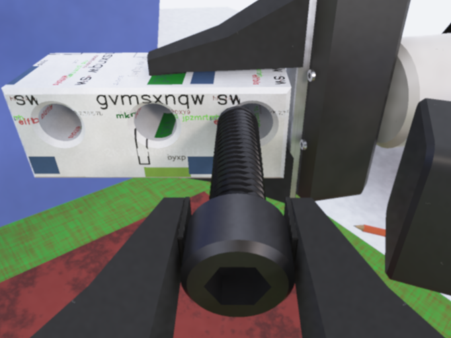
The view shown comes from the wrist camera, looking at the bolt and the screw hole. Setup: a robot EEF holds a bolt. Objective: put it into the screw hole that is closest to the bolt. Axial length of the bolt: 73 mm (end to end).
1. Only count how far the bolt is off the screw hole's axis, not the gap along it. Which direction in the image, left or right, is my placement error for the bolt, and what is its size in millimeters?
Left, 5.4 mm
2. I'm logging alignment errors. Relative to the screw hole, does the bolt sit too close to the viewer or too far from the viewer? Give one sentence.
It sits too close to the viewer.
